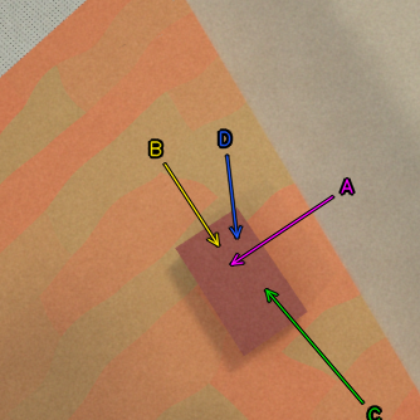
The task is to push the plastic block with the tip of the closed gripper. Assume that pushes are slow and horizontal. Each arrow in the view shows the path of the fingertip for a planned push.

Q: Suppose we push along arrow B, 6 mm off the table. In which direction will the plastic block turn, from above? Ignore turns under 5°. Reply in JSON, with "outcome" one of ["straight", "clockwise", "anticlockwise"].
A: {"outcome": "straight"}
